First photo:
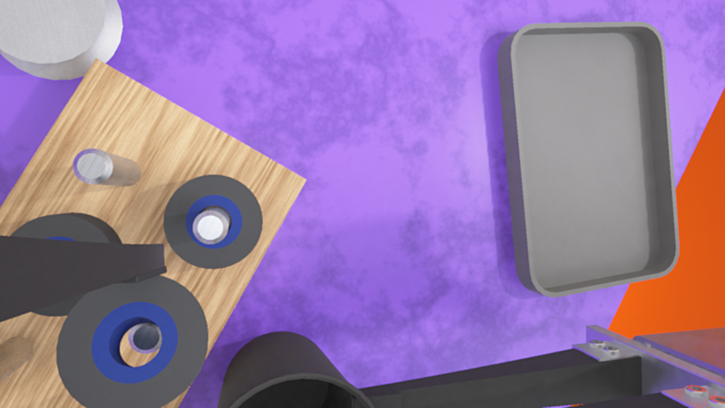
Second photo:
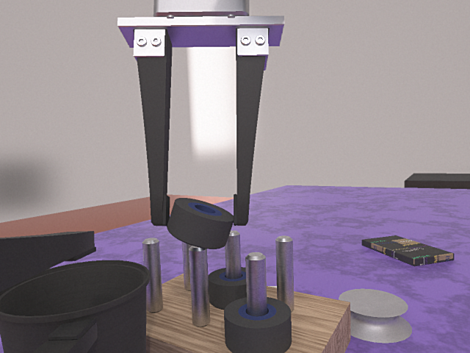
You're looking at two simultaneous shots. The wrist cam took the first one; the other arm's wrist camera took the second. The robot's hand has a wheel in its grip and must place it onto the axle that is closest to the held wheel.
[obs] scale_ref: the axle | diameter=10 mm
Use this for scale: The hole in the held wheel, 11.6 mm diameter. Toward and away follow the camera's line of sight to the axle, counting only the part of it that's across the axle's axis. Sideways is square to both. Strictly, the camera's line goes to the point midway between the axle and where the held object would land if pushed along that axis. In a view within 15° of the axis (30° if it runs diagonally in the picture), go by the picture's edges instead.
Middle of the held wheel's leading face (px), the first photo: (143, 345)
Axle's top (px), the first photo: (146, 337)
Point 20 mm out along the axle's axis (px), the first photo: (131, 362)
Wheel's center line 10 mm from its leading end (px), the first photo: (138, 343)
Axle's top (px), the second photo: (197, 246)
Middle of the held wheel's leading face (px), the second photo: (196, 235)
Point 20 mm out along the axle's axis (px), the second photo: (195, 209)
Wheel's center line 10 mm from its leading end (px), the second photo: (201, 218)
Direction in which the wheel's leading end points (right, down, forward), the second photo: [-0.31, 0.94, 0.15]
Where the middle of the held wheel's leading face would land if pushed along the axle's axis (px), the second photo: (197, 246)
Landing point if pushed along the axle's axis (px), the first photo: (147, 338)

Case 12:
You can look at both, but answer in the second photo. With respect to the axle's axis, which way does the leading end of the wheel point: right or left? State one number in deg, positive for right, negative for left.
-20

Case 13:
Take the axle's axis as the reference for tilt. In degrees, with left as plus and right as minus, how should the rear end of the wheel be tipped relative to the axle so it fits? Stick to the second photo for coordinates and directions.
+20°

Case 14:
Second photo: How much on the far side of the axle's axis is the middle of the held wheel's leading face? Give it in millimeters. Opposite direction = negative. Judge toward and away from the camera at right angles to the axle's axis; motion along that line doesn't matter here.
-0.3

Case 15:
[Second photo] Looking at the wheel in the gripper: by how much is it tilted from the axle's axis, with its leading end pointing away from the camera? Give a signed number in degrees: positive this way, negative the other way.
6

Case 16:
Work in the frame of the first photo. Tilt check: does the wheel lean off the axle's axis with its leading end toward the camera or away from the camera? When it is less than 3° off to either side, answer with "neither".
Away
